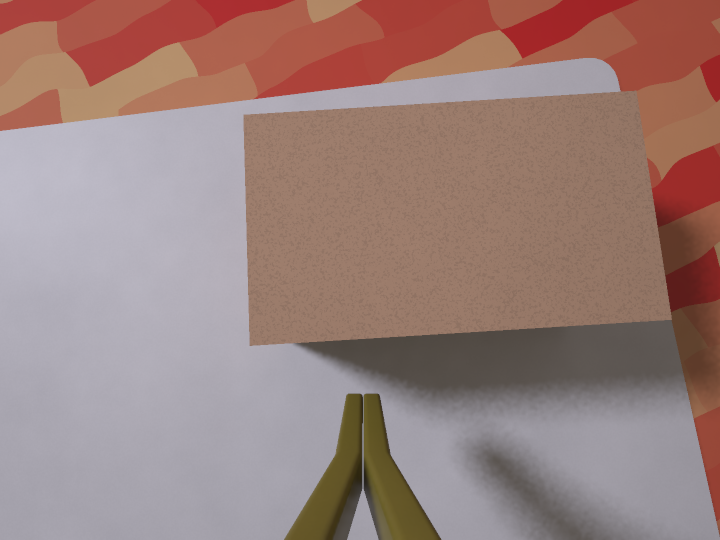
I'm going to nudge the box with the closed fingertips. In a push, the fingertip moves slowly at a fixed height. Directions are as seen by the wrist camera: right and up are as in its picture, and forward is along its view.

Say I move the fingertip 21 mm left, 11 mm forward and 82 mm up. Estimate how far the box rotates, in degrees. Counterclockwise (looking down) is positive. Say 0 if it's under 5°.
-41

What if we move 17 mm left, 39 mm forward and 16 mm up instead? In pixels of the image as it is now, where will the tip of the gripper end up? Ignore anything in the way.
(321, 346)

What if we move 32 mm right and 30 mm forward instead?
(441, 387)

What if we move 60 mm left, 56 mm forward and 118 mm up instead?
(233, 118)

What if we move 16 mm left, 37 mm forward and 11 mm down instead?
(324, 408)
